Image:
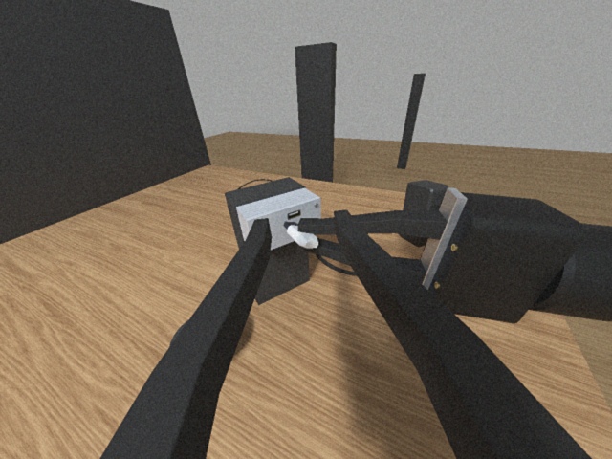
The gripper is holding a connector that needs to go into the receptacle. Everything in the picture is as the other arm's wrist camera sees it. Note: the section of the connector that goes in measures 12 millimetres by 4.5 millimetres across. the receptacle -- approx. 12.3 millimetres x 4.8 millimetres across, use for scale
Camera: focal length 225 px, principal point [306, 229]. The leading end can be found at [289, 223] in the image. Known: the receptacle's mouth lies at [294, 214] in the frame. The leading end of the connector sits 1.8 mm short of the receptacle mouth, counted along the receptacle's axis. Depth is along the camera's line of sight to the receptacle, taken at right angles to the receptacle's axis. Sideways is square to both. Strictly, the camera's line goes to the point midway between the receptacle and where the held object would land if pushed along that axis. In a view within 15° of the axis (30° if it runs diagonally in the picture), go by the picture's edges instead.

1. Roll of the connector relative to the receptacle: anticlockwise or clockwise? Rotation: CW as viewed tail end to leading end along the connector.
Clockwise
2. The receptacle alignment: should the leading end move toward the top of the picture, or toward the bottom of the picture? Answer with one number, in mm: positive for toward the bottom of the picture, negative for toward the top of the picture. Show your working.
Leading end at [289, 223], receptacle at [294, 214]
Gap along the axis ≈ 1.8 mm
Pushed straight in, it lands at [288, 223]
Its miss has a component of 9.9 px toward the bottom of the picture
Scale that way ≈ 1.1 px/mm
Offset = 9.9 / 1.1 = 9.0 mm
Answer: -9.0
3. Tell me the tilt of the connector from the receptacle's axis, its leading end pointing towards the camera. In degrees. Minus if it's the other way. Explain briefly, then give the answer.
Leading end at [289, 223]
30 mm back along its center line: [306, 239]
If it were straight, that would be at [307, 240]
The difference has a component of 0.9 px nearer to the camera
At about 0.87 px/mm, that's 0.9 / 0.87 = 1.0 mm
Its tail end leans asin(1.0 / 30) = 2° that way, so its leading end points further from the camera
Answer: -2
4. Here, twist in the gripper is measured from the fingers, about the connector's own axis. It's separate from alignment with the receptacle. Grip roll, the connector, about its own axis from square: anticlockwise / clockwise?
Clockwise
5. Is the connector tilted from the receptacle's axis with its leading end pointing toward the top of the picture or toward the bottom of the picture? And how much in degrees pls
0°
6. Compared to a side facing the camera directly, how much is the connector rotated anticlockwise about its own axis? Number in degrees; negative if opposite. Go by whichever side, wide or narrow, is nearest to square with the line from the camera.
+33
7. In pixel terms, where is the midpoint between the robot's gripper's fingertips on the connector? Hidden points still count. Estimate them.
[299, 234]
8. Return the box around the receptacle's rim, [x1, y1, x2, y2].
[288, 210, 300, 219]
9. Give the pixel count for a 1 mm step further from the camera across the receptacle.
0.9
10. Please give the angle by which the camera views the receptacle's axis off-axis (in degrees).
39
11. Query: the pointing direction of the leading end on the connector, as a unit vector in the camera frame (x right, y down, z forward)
[-0.50, -0.43, 0.75]
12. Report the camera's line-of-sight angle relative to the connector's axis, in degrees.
37
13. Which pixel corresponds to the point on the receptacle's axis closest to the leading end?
[295, 215]
